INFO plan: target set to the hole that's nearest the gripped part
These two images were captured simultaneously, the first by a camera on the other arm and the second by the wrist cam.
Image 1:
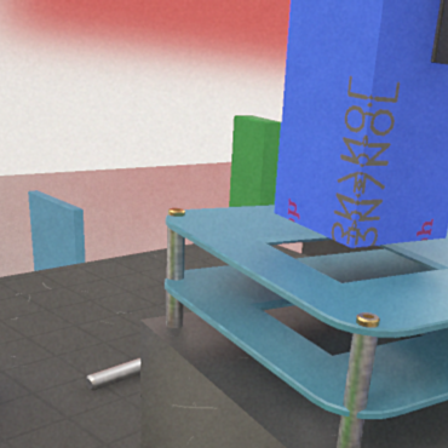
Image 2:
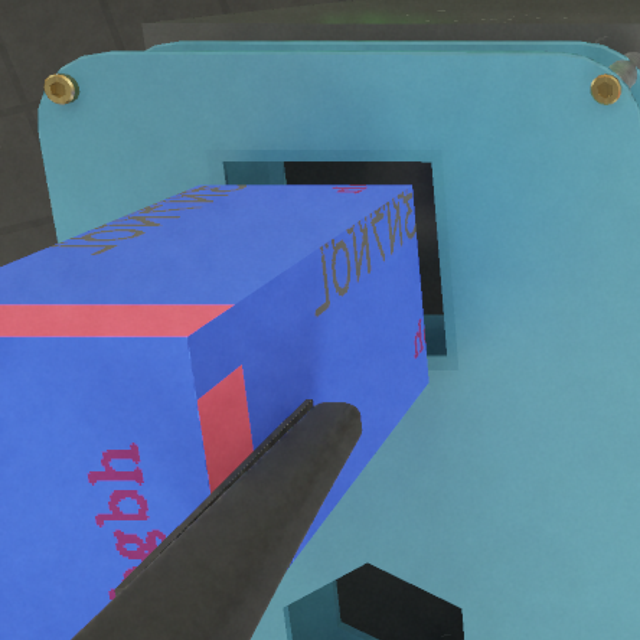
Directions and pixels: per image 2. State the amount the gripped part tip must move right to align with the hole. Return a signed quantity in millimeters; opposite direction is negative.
-0.1
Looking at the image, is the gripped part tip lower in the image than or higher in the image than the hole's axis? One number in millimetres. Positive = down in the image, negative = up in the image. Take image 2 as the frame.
+1.4
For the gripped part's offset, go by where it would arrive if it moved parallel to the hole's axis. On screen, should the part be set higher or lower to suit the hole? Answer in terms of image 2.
higher
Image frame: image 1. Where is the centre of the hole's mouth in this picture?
(351, 253)
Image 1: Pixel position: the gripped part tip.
(359, 225)
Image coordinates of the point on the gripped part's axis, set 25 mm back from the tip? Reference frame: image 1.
(373, 123)
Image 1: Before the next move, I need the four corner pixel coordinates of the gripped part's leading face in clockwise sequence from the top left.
(274, 213), (366, 208), (446, 238), (351, 247)
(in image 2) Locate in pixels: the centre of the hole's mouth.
(335, 263)
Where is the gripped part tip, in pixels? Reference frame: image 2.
(317, 286)
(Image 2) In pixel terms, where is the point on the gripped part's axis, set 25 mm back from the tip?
(233, 349)
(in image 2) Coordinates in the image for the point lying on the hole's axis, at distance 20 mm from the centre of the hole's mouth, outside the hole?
(275, 306)
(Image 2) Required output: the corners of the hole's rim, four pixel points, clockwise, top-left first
(219, 162), (429, 162), (445, 359), (246, 358)
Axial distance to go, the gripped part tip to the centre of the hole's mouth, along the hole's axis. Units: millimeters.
7.2 mm
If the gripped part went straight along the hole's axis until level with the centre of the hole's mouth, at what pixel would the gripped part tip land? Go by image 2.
(336, 271)
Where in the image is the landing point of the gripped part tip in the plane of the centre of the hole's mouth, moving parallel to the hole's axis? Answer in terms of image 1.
(355, 252)
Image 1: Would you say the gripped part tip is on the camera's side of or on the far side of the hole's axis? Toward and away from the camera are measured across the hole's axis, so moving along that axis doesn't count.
Far side
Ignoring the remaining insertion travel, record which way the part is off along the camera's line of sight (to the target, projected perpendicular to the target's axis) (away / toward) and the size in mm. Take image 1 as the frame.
Away, 1.0 mm
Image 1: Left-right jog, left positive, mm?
1.0 mm
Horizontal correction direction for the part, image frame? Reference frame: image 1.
left
